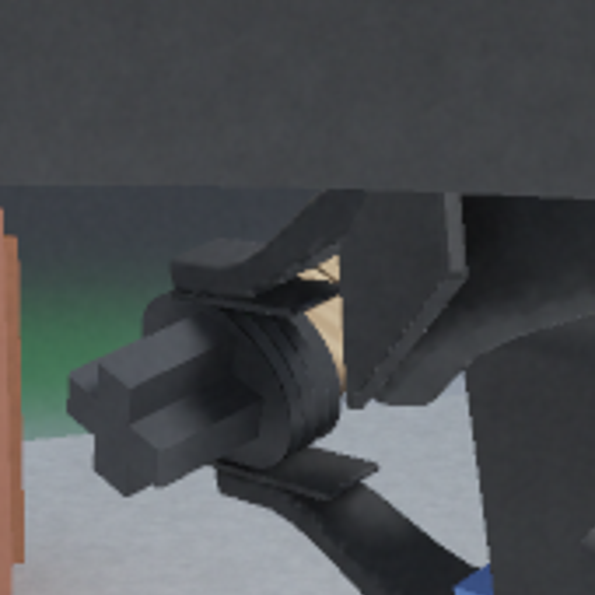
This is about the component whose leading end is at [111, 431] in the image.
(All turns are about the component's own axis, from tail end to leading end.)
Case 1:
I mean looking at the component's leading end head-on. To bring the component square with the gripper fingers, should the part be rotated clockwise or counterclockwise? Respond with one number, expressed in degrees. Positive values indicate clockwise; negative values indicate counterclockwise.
-25

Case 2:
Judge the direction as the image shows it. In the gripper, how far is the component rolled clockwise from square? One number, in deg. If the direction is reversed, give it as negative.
25

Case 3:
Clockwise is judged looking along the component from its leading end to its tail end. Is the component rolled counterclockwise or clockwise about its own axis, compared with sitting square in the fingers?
clockwise
